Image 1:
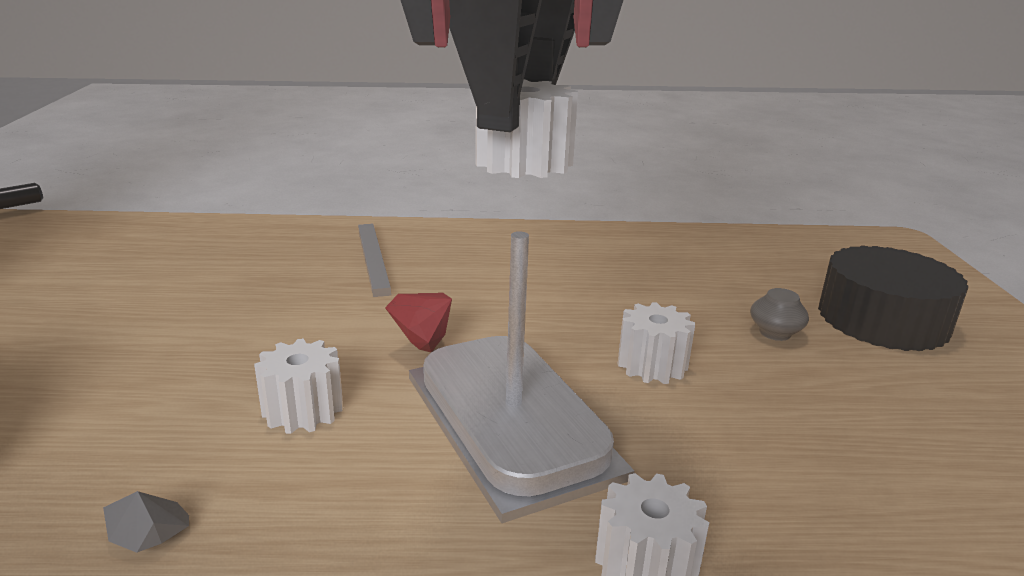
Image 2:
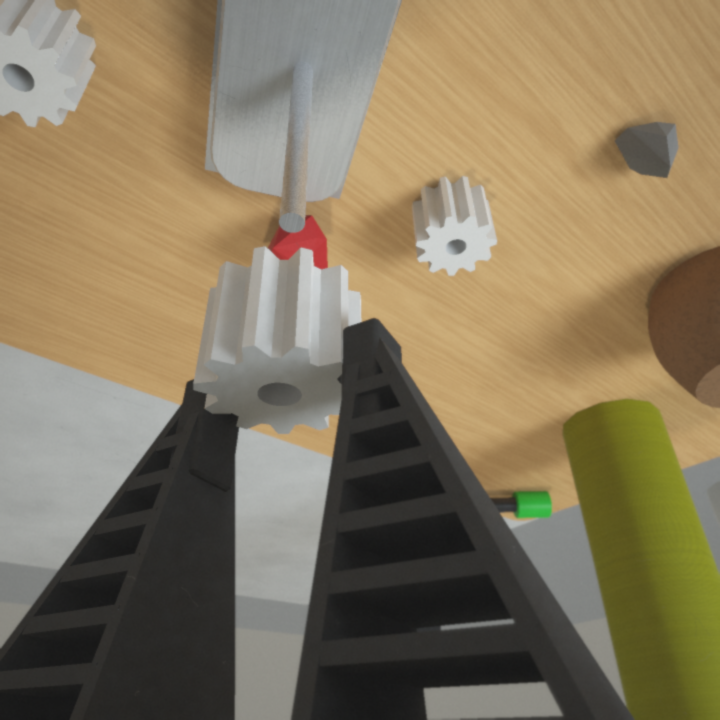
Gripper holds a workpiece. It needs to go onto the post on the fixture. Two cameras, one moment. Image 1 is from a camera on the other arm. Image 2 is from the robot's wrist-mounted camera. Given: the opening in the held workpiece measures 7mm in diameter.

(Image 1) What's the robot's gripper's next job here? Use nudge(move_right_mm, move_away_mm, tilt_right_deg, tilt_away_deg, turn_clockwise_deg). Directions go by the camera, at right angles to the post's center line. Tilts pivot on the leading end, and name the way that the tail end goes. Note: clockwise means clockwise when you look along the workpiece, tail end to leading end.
nudge(-0.3, 0.5, 0, 0, 0)
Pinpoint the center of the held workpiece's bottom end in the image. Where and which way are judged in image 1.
[524, 163]
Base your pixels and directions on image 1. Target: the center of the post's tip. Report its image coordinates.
[520, 234]
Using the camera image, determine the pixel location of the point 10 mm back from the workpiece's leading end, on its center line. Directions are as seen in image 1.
[525, 126]
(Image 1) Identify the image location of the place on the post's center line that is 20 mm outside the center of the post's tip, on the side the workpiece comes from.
[522, 166]
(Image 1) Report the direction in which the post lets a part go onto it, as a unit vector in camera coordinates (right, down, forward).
[-0.03, 0.89, 0.45]
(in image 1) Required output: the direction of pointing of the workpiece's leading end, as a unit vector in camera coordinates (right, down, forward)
[-0.03, 0.90, 0.44]
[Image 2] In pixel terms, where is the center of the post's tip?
[292, 222]
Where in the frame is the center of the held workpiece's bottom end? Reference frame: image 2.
[286, 300]
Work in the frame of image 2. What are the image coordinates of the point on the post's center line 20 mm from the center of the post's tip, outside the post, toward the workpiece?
[286, 298]
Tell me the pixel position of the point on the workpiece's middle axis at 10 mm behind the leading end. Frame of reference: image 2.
[283, 345]
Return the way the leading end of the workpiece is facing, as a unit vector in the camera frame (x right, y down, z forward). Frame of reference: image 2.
[-0.02, -0.82, 0.57]
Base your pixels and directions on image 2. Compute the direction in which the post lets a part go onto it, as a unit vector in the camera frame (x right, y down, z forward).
[-0.02, -0.82, 0.57]
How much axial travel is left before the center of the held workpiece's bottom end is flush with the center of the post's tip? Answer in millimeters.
21.2 mm
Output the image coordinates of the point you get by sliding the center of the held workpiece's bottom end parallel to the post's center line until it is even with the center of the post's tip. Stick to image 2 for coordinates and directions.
[292, 220]
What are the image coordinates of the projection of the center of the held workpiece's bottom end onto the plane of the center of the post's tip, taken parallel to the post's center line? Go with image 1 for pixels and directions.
[521, 235]
